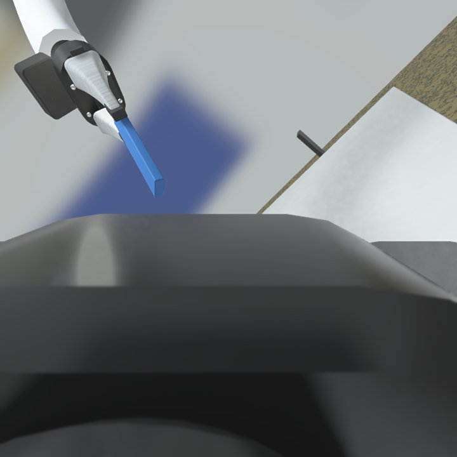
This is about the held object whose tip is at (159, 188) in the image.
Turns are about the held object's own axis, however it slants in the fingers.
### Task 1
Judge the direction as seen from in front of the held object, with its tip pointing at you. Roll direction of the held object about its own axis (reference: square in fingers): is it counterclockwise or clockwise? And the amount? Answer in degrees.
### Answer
Clockwise, 16 degrees
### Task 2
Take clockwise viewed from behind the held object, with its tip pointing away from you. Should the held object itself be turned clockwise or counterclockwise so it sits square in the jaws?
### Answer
Clockwise
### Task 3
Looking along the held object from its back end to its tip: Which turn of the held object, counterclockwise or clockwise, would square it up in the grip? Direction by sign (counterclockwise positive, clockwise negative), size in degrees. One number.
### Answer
-16
